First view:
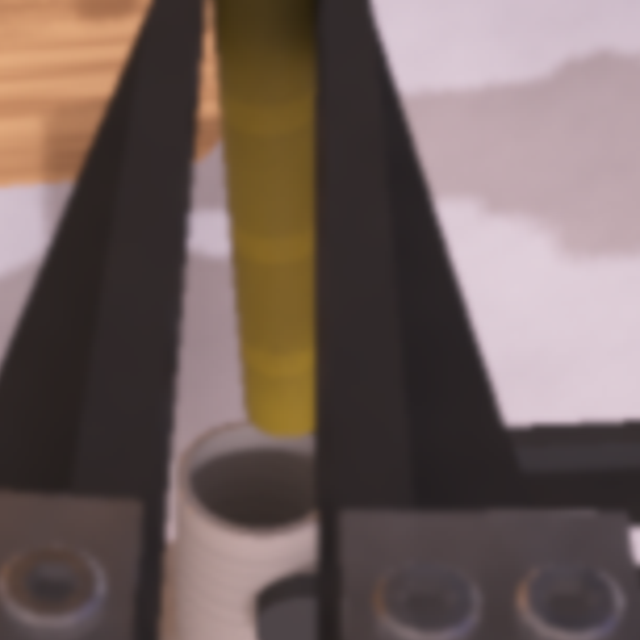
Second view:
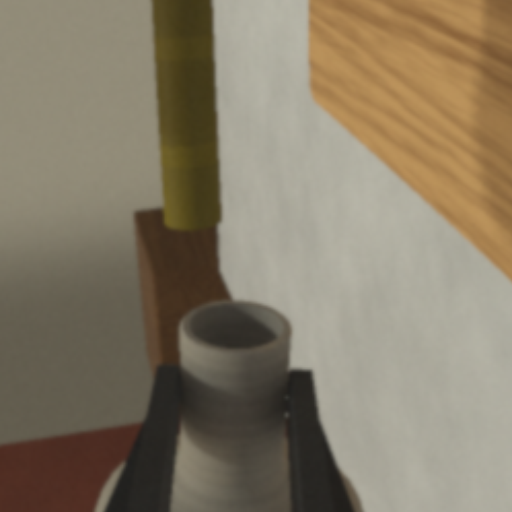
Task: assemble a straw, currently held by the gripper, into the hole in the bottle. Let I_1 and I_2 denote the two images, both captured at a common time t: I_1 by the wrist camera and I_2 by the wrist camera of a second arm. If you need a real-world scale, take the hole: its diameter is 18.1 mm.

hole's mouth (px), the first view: [259, 476]
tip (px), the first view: [287, 404]
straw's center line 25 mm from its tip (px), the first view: [278, 257]
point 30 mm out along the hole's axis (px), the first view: [266, 308]
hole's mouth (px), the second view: [236, 325]
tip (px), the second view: [193, 220]
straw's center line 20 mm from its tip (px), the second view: [187, 109]
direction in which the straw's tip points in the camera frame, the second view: [0.02, 0.92, 0.40]
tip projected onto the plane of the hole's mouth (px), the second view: [192, 330]
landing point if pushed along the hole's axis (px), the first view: [280, 525]
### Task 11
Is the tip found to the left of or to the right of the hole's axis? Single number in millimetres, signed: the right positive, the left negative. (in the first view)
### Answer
3.0
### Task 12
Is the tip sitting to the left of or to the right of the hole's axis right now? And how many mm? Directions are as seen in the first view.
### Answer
3.0 mm right
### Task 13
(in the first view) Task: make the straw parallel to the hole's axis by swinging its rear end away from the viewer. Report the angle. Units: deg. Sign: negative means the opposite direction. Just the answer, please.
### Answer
4
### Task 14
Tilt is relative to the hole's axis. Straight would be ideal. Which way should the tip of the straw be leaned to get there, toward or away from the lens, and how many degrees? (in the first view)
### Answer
Toward the lens, 4°
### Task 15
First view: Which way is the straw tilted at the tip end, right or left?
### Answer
Right
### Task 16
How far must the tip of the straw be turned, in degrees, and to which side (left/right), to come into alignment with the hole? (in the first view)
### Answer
4 degrees, left
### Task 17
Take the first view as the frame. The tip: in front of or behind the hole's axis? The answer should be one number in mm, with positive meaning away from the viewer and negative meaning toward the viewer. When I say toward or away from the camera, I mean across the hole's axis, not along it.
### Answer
-8.2
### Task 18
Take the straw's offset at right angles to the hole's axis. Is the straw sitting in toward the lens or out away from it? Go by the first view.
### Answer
in
